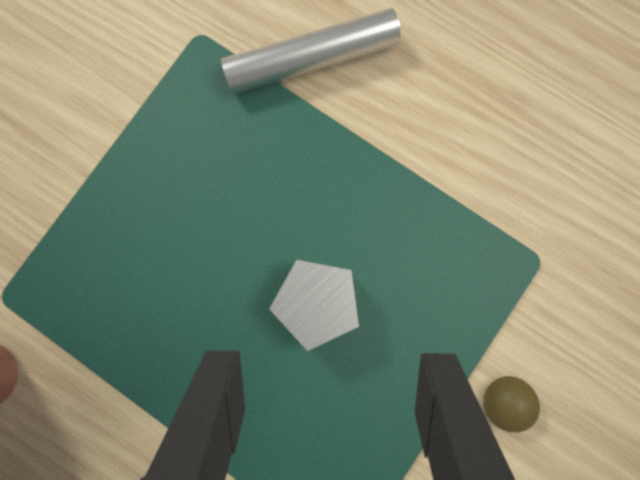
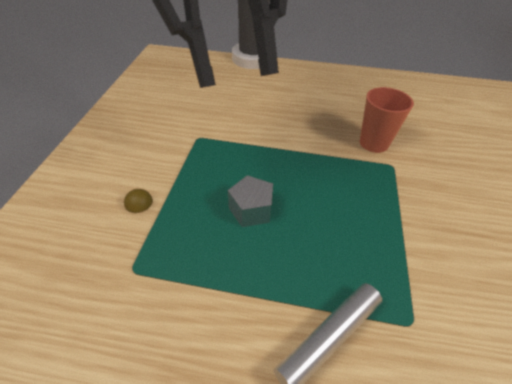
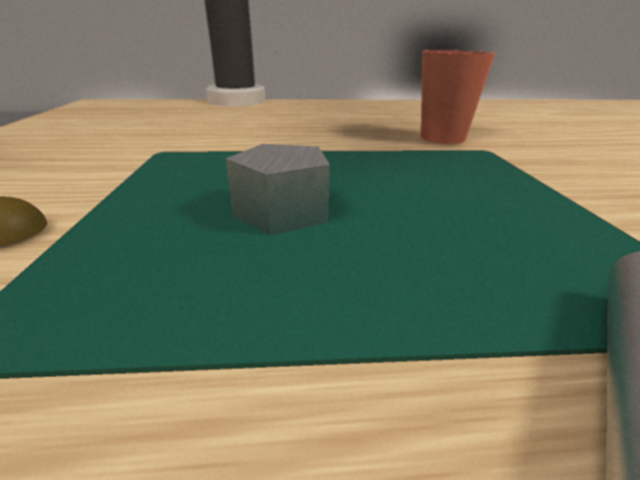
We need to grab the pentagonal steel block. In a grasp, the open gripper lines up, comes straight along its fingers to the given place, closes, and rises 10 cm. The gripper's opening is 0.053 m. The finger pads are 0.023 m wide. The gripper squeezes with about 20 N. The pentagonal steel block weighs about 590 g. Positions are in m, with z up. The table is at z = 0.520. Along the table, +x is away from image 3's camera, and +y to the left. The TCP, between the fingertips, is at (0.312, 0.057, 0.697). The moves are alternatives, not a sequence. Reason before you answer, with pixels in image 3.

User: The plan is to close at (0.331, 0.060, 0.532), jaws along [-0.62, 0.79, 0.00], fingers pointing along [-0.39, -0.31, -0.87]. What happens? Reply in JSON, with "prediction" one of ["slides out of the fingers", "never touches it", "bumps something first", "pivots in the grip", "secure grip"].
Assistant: Open fingertips: (217, 186) and (288, 169)
Their height above the table: 0.012 m
Way in: clear.
The fingers overlap it by 0.010 m from their tips.
They meet a corner or a slope.
That's too steep for friction to hold.
Answer: {"prediction": "slides out of the fingers"}

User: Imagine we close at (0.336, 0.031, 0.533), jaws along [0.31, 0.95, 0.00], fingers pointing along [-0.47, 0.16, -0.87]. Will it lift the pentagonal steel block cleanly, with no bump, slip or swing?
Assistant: Open fingertips: (263, 168) and (337, 178)
Their height above the table: 0.013 m
Way in: clear.
The fingers overlap it by 0.006 m from their tips.
They meet a corner or a slope.
That's too steep for friction to hold.
Answer: No.
